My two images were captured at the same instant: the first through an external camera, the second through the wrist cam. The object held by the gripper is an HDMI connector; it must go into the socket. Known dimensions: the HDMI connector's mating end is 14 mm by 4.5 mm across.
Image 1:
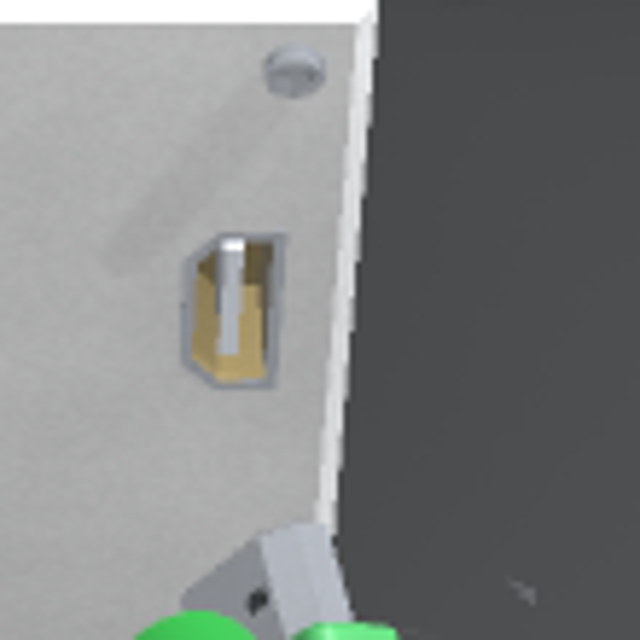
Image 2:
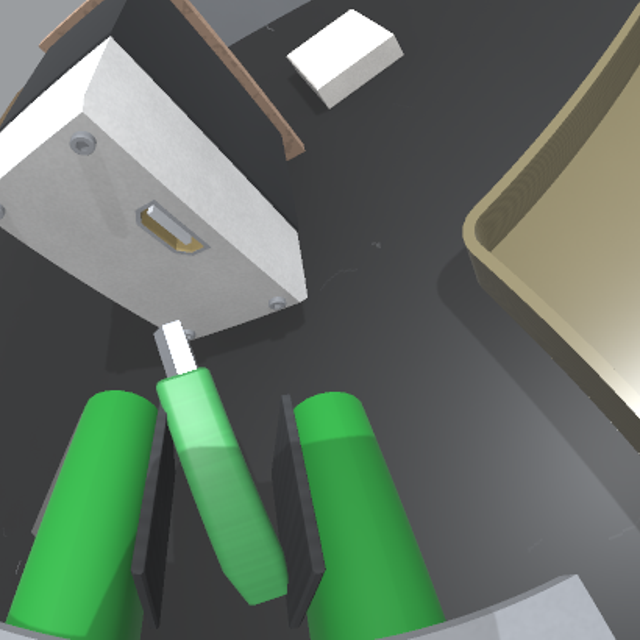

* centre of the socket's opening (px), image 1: (231, 311)
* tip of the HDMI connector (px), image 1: (243, 565)
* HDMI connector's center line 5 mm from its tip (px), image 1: (260, 630)
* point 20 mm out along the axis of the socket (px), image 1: (242, 531)
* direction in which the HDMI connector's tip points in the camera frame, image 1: [-0.24, -0.93, 0.27]
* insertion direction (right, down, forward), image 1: [-0.03, -0.84, 0.54]
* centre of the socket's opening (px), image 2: (169, 232)
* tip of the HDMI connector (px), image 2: (172, 338)
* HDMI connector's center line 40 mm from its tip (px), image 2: (262, 573)
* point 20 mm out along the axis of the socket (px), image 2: (162, 327)
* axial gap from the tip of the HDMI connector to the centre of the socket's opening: 21.1 mm
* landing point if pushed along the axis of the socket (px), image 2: (178, 238)
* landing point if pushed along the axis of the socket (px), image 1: (231, 333)
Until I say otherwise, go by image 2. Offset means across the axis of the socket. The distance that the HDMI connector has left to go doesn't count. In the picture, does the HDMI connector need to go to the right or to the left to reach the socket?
It needs to go to the left.
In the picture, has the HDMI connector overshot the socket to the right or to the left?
It has overshot to the right.
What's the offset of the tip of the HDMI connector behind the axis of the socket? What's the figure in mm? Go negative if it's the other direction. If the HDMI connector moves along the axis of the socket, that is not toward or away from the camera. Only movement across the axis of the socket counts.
1.7
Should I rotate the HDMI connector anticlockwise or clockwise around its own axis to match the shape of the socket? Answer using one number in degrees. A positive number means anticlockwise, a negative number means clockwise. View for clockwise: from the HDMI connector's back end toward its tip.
30
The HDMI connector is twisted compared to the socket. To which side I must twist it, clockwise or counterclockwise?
Counterclockwise
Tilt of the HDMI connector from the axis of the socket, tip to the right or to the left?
left
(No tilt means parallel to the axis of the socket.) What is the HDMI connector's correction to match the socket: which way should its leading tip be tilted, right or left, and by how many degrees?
Right, 20 degrees
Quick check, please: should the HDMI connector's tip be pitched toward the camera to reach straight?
No
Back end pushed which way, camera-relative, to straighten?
Toward the camera.
